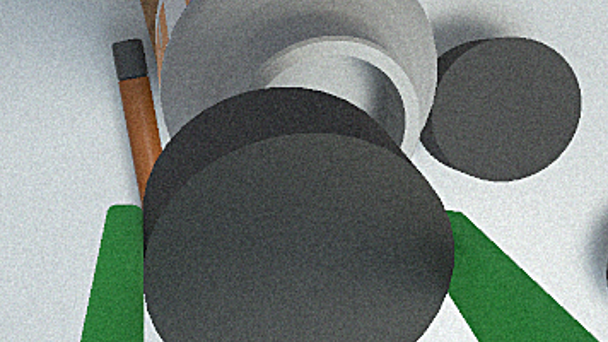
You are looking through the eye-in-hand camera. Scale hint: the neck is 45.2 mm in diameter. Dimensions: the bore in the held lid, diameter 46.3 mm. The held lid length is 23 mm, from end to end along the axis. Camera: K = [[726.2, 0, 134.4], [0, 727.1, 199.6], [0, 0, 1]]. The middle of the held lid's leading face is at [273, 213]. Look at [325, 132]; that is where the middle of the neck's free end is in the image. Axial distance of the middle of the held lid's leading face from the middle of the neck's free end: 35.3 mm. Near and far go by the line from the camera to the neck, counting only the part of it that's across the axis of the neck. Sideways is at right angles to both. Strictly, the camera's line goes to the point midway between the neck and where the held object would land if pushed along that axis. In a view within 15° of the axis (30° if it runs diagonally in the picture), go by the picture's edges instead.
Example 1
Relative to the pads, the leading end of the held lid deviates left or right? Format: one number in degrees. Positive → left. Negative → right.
0.1
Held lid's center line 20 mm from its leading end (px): [293, 268]
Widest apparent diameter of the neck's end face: 192 px
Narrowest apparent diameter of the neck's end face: 168 px
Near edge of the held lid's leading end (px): [215, 103]
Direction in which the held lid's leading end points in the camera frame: [0.00, -0.44, 0.90]
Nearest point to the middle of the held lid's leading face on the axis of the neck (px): [367, 199]
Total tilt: 0.1°
